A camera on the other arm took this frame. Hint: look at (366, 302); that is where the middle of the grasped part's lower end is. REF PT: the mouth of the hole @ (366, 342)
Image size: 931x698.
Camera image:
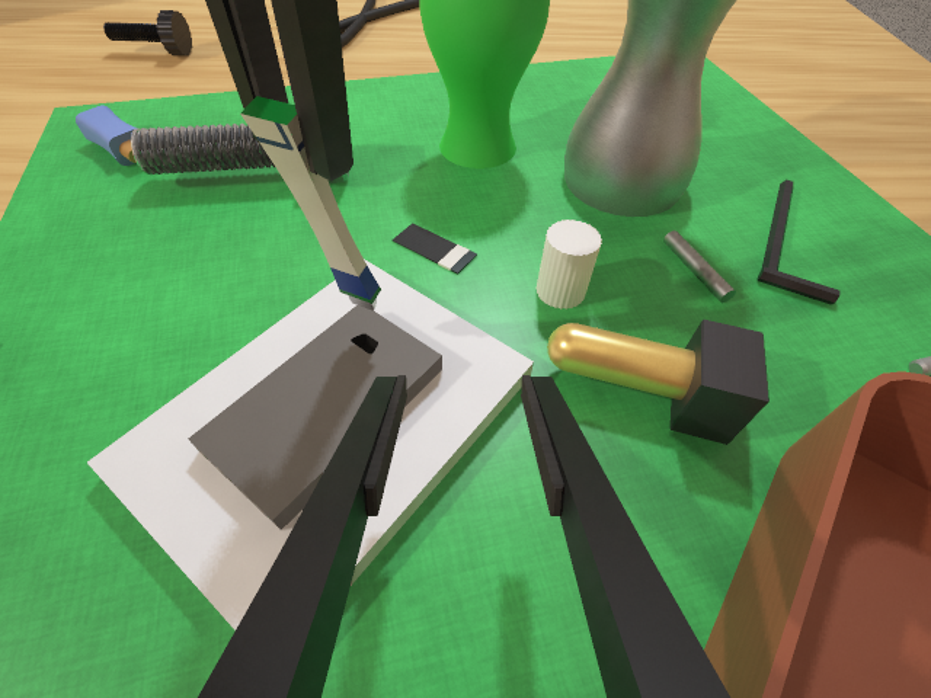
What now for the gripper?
Tilt the grasped part's tail end 9 degrees right and 7 degrees away from the camera, pivoting on its leading end. Roll it 12 degrees clockwise, as seen from its tail end. Move the grasped part 2.6 mm left and 6.0 mm toward the camera. Then push it straight in.
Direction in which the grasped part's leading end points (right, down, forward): [0.11, 0.47, 0.87]

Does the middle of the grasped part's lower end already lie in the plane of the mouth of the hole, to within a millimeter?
No
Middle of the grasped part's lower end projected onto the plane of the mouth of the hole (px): (371, 327)
